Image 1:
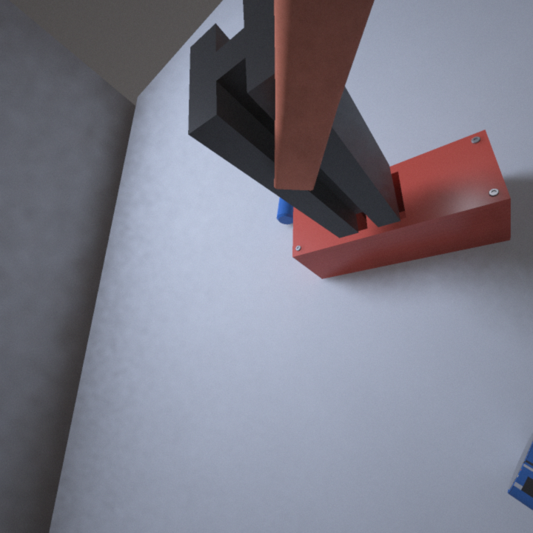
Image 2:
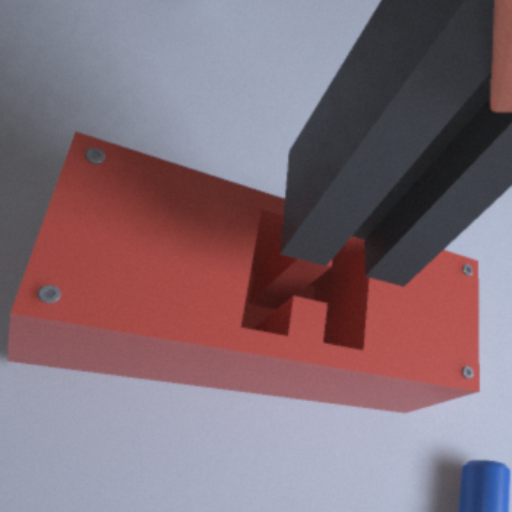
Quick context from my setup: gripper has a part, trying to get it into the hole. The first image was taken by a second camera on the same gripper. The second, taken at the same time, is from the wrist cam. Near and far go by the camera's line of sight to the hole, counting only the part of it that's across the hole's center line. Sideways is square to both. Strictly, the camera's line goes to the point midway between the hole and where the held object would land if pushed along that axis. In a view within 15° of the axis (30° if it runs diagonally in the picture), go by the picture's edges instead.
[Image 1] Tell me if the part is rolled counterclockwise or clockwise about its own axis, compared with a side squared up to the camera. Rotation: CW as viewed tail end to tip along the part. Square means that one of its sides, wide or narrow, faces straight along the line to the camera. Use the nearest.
clockwise
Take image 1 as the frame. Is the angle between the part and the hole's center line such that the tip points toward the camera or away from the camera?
away
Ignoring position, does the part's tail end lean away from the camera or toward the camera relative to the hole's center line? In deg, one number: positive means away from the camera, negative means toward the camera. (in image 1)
-10
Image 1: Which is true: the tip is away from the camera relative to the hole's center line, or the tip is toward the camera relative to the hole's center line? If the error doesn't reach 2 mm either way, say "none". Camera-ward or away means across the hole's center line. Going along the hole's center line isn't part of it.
toward
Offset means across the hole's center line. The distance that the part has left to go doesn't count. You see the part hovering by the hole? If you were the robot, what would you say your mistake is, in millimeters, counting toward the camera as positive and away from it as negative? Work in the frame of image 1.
+11 mm
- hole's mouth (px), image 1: (372, 203)
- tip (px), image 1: (363, 202)
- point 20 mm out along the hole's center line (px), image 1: (361, 185)
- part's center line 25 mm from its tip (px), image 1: (347, 185)
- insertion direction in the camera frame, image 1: [0.59, 0.37, 0.71]
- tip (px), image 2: (346, 218)
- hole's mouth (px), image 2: (313, 280)
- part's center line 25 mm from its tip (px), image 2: (391, 163)
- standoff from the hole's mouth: 19 mm
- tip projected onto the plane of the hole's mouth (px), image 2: (318, 244)
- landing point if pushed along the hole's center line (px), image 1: (374, 218)
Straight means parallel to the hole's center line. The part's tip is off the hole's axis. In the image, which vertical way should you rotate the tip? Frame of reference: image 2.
Up
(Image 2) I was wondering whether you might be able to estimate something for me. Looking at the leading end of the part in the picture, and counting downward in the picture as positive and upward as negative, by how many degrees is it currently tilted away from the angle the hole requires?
+7°
